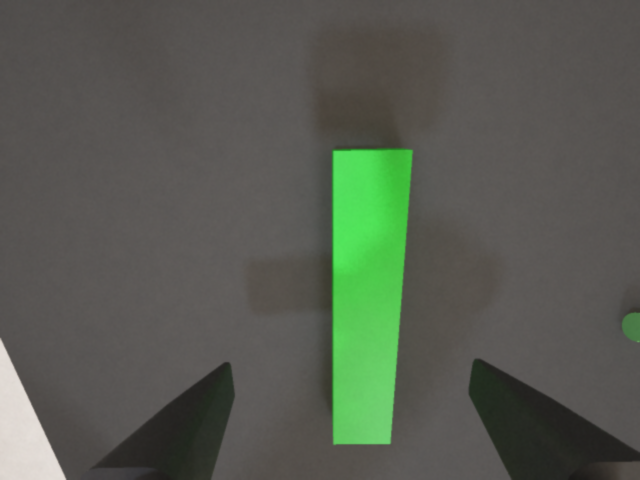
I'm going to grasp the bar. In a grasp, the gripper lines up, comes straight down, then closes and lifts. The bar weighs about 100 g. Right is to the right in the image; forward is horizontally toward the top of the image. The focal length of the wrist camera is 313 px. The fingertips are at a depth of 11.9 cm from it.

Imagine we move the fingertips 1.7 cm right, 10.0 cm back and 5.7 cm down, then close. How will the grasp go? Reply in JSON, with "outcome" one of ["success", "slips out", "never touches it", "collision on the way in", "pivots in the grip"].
{"outcome": "success"}
